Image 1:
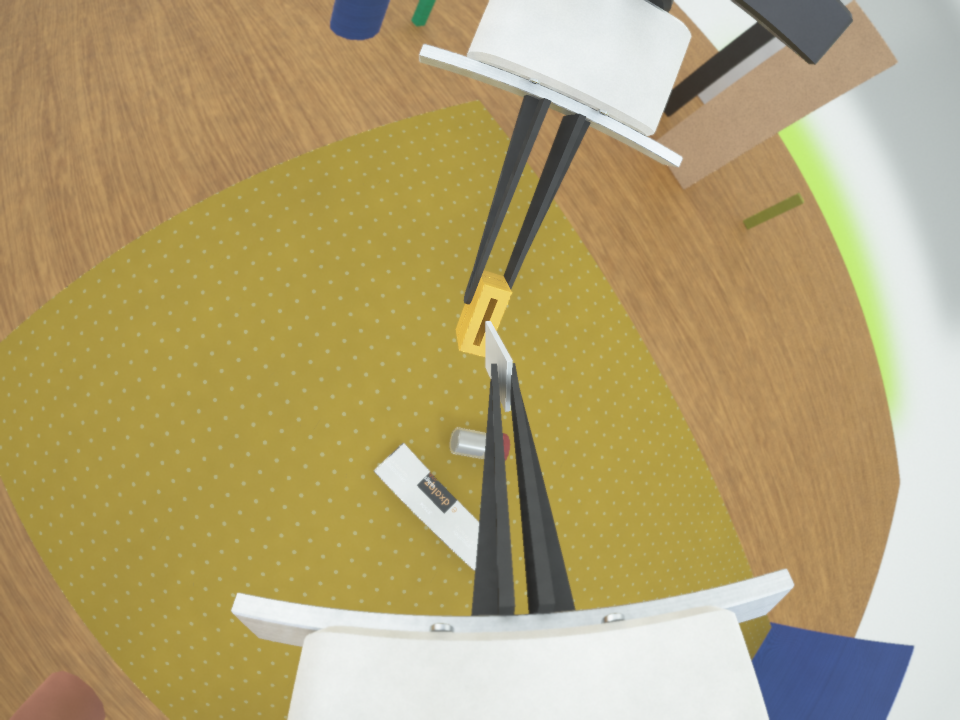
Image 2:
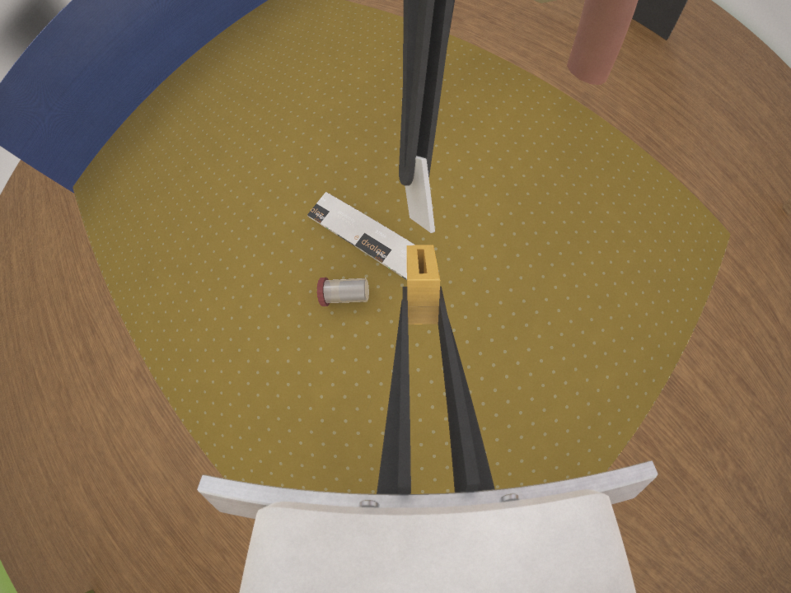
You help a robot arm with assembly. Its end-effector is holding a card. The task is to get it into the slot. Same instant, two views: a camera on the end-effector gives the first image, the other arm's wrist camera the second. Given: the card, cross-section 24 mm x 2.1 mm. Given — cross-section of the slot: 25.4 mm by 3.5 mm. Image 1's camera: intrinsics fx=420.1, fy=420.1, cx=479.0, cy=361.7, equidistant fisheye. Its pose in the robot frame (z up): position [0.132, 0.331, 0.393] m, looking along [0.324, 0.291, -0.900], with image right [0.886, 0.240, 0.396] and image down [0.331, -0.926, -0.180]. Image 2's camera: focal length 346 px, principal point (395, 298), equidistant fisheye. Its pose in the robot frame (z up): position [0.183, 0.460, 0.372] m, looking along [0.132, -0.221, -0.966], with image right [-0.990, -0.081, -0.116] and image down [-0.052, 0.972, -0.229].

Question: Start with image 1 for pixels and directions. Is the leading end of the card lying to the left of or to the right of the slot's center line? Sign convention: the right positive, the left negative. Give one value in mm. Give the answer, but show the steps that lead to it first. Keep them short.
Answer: Leading end at (487, 344), slot at (485, 322)
Gap along the axis ≈ 16.8 mm
Pushed straight in, it lands at (483, 328)
Its miss has a component of 3.5 px to the left
Scale that way ≈ 2.11 px/mm
Offset = 3.5 / 2.11 = 1.7 mm
So: -1.7
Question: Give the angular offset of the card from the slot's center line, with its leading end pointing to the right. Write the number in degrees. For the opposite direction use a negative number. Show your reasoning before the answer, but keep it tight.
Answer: Leading end at (487, 344)
30 mm back along its center line: (507, 384)
If it were straight, that would be at (498, 382)
The difference has a component of 7.7 px to the right
At about 2.63 px/mm, that's 7.7 / 2.63 = 2.9 mm
Its back end leans asin(2.9 / 30) = 6° that way, so its leading end points to the left
So: -6
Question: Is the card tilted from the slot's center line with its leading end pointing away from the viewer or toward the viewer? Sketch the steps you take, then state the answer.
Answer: If it were straight, the card would be seen about 30° from end-on
It's seen about 34° from end-on
Its back end leans 34 - 30 = 4° away from the viewer, so its leading end points toward the viewer
So: Toward
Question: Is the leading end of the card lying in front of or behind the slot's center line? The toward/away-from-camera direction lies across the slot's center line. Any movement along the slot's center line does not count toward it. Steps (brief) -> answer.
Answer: Image 1: leading end at (487, 344), slot at (485, 322)
Image 2: leading end at (421, 224), slot at (421, 260)
Let g be the gap along the axis, d the offset away from image 1's camera, and s the offset to the right in image 1
s ≈ -1.7 mm
In image 1 it looks 9.7 mm out along the axis: 0.45 g + 0.89 d + 0.01 s = 9.7
In image 2 it looks 16.3 mm out along the axis: 0.89 g + 0.36 d - 0.28 s = 16.3
Solving: g = 16.8 mm, d = 2.4 mm
So: Behind
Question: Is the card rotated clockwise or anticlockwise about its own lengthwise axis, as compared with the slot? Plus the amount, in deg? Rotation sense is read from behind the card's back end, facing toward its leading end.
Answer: Anticlockwise, 21°
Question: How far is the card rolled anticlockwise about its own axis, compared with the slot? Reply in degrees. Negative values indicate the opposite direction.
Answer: +21
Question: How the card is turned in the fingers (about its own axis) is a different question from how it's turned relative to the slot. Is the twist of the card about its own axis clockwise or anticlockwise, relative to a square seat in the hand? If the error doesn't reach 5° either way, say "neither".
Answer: neither
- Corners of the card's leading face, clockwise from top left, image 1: (485, 321), (490, 320), (490, 367), (485, 367)
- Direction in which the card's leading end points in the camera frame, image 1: [-0.23, -0.54, 0.81]
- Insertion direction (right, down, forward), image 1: [-0.12, -0.51, 0.85]
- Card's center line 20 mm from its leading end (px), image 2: (416, 182)
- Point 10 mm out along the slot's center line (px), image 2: (421, 240)
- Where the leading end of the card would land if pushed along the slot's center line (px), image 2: (421, 257)
